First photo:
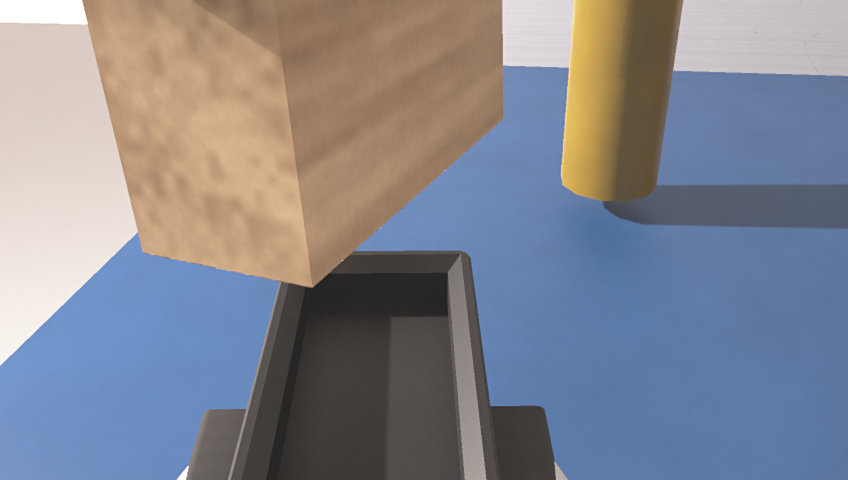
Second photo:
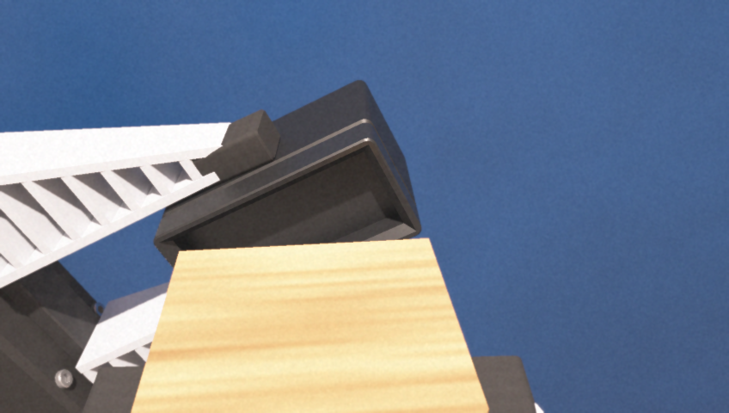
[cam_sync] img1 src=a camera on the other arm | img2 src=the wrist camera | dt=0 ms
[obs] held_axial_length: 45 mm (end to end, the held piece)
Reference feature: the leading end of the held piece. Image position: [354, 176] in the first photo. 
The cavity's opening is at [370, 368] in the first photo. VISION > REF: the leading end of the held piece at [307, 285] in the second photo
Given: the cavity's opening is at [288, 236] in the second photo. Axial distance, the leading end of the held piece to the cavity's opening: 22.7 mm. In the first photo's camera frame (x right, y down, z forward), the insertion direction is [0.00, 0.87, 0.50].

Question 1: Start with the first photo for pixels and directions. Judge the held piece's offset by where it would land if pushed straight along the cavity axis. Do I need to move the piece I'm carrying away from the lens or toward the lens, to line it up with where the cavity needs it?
I need to move it toward the lens.

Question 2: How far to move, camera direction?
6.2 mm toward the camera.

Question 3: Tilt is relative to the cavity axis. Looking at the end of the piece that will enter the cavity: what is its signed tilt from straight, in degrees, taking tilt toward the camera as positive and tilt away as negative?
3.9°

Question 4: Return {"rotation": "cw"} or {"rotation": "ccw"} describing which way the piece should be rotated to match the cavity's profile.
{"rotation": "ccw"}

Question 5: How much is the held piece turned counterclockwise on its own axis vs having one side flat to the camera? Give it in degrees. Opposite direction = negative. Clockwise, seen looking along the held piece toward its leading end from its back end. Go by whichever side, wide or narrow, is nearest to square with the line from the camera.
-32.1

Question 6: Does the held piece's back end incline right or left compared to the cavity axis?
Left

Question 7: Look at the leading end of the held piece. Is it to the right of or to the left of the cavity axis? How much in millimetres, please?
0.9 mm left
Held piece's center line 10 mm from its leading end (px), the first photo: [345, 89]
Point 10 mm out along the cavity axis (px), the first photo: [368, 300]
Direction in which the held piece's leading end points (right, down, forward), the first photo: [0.05, 0.90, 0.44]
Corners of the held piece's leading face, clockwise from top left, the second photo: [179, 250], [428, 237], [424, 317], [192, 332]
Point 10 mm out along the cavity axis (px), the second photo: [286, 263]
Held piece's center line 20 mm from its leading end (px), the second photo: [309, 353]
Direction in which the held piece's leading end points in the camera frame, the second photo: [-0.09, -0.45, 0.89]
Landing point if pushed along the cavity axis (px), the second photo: [309, 221]
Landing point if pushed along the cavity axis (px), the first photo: [361, 337]
